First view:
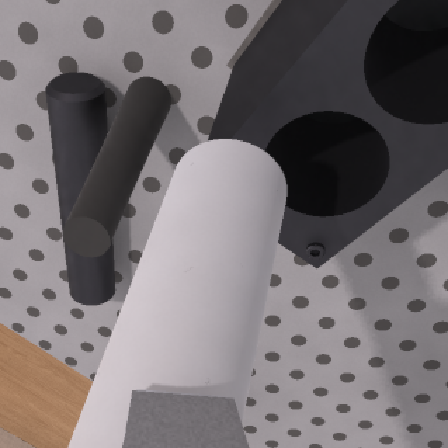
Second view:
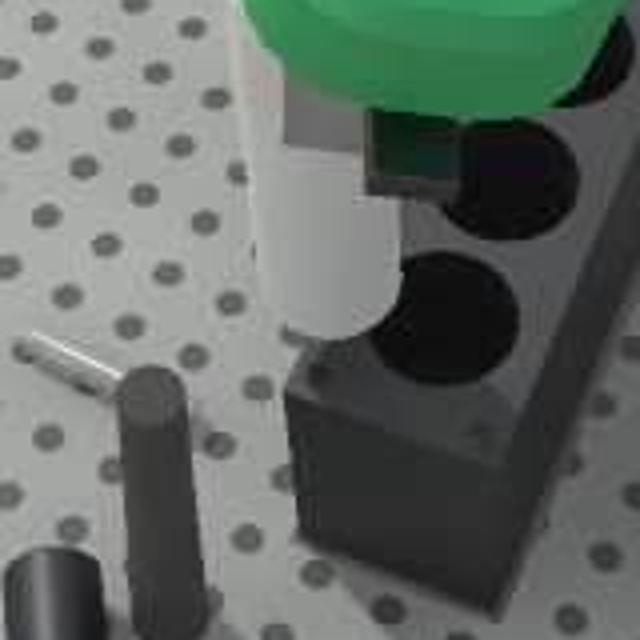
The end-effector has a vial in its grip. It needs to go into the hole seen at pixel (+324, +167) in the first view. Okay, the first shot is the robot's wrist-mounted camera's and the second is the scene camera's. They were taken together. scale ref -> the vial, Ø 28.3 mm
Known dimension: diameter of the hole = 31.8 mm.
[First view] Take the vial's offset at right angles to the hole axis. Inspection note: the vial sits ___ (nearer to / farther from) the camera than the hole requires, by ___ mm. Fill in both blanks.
Nearer to, 2 mm

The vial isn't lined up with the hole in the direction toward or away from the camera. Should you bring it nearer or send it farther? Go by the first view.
Farther

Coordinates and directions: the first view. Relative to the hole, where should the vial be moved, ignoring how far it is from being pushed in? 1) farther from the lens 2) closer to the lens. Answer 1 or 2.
1

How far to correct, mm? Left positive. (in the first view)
-22 mm
